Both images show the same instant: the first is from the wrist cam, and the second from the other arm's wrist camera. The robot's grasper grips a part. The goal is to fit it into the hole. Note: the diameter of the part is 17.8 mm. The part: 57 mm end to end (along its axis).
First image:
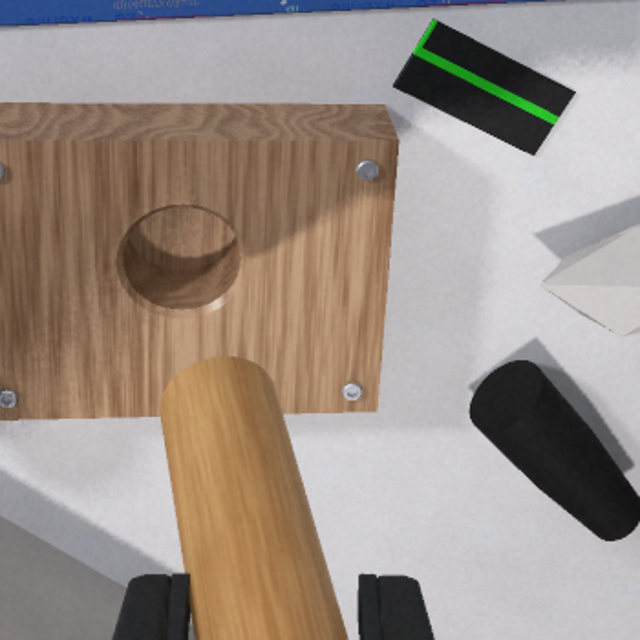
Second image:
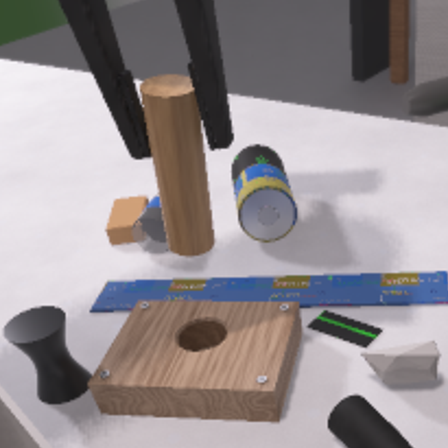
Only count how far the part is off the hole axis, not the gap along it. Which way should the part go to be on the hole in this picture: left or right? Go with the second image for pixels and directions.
left
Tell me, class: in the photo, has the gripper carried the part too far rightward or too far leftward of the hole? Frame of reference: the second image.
It has carried it too far rightward.
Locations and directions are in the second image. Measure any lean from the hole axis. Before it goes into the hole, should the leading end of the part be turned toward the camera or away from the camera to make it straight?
toward
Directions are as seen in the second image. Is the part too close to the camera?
Yes.
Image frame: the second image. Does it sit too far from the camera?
No.
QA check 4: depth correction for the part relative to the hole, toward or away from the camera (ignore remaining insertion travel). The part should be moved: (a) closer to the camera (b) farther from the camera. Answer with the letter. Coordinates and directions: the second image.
b
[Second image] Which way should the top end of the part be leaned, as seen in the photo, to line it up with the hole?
Left
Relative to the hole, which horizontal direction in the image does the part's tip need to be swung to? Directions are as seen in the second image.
Right
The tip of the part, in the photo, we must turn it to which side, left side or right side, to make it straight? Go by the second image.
right
